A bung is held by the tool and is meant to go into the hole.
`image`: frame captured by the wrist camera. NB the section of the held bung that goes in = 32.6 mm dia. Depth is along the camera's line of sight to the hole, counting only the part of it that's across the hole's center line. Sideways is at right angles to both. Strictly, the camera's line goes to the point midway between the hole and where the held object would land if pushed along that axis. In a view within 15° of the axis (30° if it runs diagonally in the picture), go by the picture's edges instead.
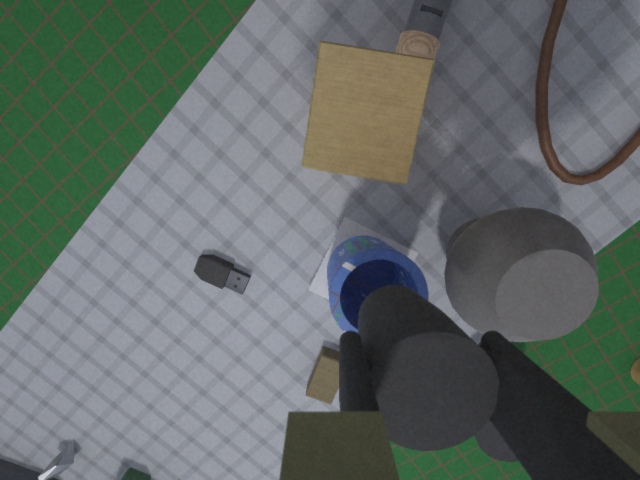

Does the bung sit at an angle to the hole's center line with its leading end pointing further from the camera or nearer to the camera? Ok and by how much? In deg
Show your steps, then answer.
If it were straight, the bung would be seen about 23° from end-on
It's seen about 28° from end-on
Its back end leans 28 - 23 = 5° further from the camera, so its leading end points nearer to the camera
Answer: 5° nearer

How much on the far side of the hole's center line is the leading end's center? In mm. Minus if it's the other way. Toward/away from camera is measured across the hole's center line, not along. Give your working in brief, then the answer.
Leading end at [392, 317], hole at [379, 298]
Gap along the axis ≈ 10.5 mm
Pushed straight in, it lands at [387, 308]
Its miss has a component of 13.7 px further from the camera
Scale that way ≈ 2.29 px/mm
Offset = 13.7 / 2.29 = 6.0 mm
Answer: 6.0

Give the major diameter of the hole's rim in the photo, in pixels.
78

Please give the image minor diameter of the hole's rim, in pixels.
75

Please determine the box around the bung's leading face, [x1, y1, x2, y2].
[358, 284, 426, 349]

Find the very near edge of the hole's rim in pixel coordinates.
[358, 265]

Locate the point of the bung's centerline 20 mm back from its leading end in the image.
[406, 343]

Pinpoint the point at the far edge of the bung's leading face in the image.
[409, 344]

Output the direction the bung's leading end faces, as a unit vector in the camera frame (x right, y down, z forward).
[0.00, -0.20, 0.98]

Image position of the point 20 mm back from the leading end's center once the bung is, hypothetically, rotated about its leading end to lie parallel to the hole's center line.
[405, 339]
